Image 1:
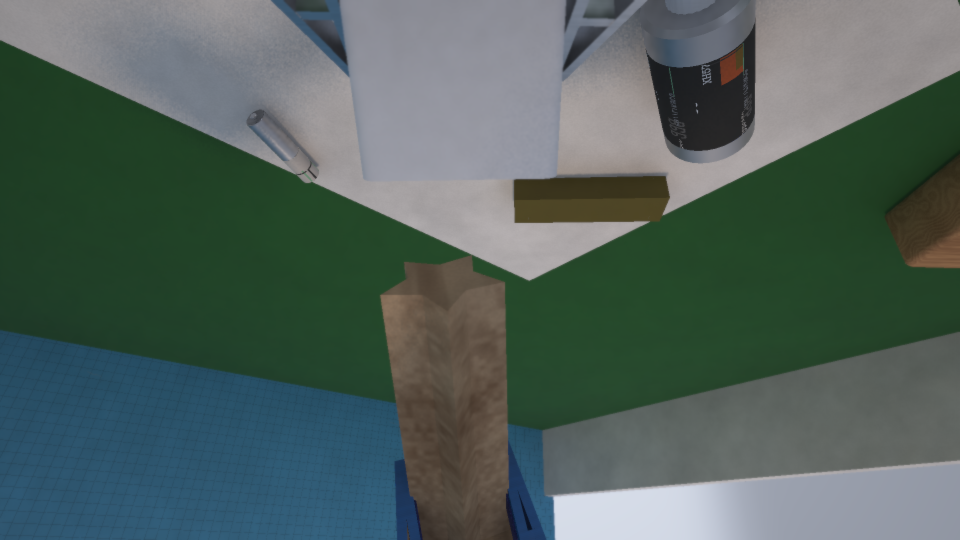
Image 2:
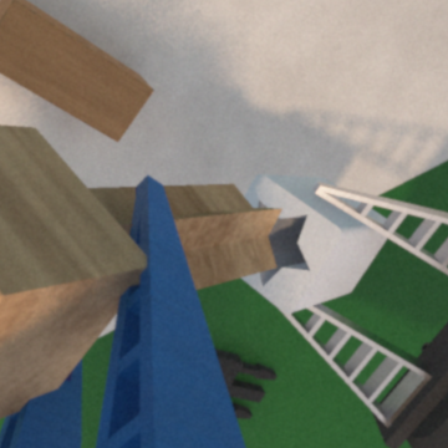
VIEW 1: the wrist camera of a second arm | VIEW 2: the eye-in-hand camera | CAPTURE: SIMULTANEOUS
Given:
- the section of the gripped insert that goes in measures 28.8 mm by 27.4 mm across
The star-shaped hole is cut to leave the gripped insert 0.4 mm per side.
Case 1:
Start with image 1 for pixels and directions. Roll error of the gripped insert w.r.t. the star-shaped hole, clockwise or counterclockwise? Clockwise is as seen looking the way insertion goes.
clockwise

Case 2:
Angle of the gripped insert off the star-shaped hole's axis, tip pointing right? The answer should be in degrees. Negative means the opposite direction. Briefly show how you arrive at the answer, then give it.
Tip at (441,279)
50 mm back along its center line: (454,436)
If it were straight, that would be at (451,432)
The difference has a component of 2.9 px right
At about 3.52 px/mm, that's 2.9 / 3.52 = 0.8 mm
Its tail end leans asin(0.8 / 50) = 1° that way, so its tip points left
Final answer: -1

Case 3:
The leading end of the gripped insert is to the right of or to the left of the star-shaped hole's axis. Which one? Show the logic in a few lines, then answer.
Tip at (441,279), star-shaped hole at (463,154)
Gap along the axis ≈ 29.8 mm
Pushed straight in, it lands at (433,155)
Its miss has a component of 30.1 px left
Scale that way ≈ 4.75 px/mm
Offset = 30.1 / 4.75 = 6.3 mm
Final answer: left

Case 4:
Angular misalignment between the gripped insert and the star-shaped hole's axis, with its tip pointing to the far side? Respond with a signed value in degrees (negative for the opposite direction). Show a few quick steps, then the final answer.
Tip at (441,279)
50 mm back along its center line: (454,436)
If it were straight, that would be at (451,432)
The difference has a component of 3.3 px to the near side
At about 2.66 px/mm, that's 3.3 / 2.66 = 1.2 mm
Its tail end leans asin(1.2 / 50) = 1° that way, so its tip points to the far side
Final answer: +1

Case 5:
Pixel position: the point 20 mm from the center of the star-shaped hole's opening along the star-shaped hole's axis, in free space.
(466,240)

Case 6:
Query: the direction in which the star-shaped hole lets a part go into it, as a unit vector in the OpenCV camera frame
[-0.02, -0.89, -0.46]

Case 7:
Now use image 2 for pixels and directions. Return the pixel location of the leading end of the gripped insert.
(243,232)

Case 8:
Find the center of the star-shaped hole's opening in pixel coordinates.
(273,243)

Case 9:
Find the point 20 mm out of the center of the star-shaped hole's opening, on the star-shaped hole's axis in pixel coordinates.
(247,246)

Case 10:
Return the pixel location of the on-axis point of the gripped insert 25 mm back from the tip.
(201,238)

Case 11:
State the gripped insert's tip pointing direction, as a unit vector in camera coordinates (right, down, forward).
[0.55, -0.03, 0.84]

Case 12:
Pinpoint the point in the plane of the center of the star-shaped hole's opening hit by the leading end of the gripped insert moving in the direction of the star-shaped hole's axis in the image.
(283,228)
